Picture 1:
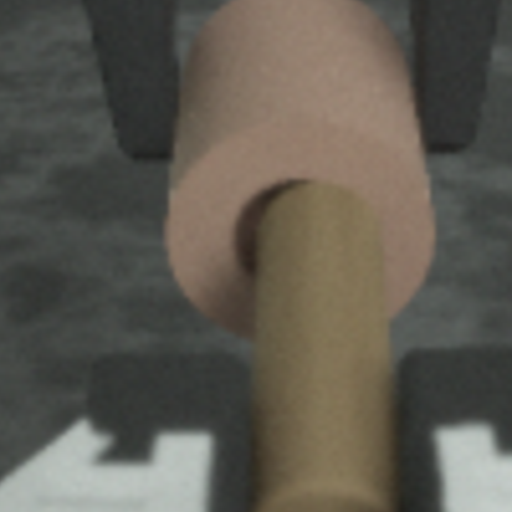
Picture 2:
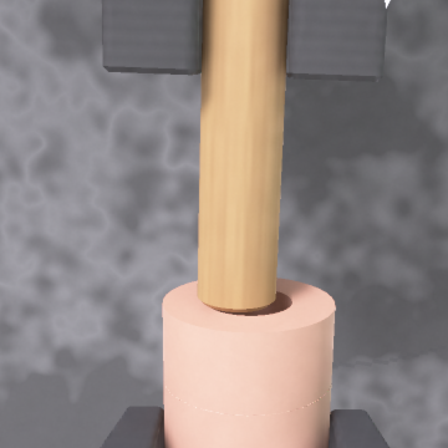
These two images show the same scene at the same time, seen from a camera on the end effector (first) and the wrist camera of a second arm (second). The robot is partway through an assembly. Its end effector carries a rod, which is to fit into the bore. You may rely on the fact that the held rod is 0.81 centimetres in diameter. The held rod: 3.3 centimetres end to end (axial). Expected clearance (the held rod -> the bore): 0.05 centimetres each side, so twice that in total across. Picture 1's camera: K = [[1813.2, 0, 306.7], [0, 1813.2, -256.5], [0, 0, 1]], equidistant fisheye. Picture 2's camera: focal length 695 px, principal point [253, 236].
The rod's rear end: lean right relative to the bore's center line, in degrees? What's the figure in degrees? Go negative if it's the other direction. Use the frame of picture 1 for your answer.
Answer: -1
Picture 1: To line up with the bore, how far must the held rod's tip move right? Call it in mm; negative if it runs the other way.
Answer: -1
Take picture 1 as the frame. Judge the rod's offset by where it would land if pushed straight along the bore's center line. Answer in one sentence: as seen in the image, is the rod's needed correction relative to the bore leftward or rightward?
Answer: Its needed correction is leftward.
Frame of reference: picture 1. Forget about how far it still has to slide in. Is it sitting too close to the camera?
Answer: Yes
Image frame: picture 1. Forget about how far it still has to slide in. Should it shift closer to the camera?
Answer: No
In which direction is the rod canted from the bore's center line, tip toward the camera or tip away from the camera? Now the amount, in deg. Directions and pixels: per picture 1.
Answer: 0 degrees
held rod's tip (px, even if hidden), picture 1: [320, 231]
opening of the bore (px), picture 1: [300, 238]
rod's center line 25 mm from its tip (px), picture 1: [324, 453]
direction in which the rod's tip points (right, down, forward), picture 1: [0.00, -0.24, 0.97]
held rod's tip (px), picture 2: [236, 300]
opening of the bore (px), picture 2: [249, 300]
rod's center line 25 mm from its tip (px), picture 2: [244, 51]
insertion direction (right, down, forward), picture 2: [-0.02, 0.97, 0.24]
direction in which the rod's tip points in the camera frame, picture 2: [-0.04, 0.97, 0.24]
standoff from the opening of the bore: 0 mm
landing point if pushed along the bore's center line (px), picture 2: [236, 302]
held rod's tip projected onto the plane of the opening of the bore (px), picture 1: [320, 229]
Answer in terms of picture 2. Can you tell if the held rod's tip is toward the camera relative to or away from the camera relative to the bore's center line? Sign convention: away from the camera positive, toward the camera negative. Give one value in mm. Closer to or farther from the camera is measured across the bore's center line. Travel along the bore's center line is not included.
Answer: -1
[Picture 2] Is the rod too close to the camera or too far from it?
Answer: Too close
